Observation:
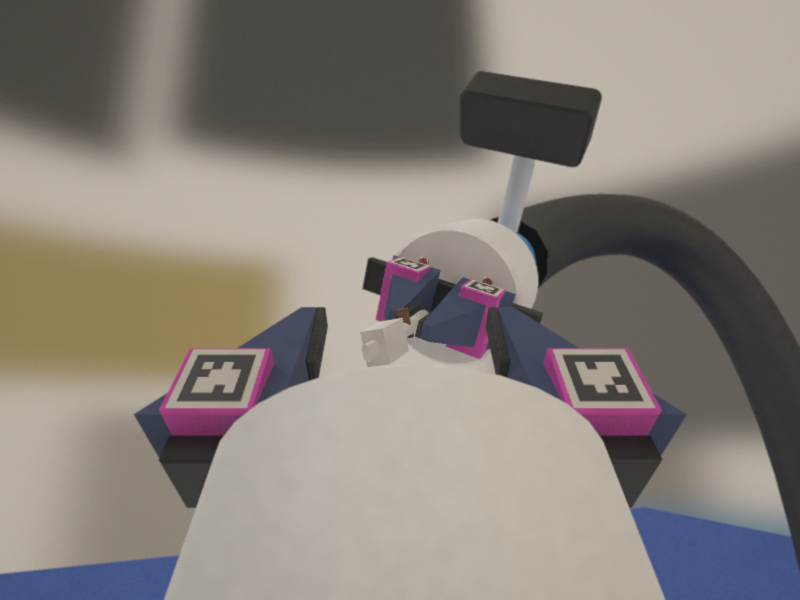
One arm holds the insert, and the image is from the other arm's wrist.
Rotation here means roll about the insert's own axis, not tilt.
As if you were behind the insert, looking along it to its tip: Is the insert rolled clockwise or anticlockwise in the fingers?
clockwise
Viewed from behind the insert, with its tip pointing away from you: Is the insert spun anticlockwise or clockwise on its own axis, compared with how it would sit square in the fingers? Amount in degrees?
28° clockwise
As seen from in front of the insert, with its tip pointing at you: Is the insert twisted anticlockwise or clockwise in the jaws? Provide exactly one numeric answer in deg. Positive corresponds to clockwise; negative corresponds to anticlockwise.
-28
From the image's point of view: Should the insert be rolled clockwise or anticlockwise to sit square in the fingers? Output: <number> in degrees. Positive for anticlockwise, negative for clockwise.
-28
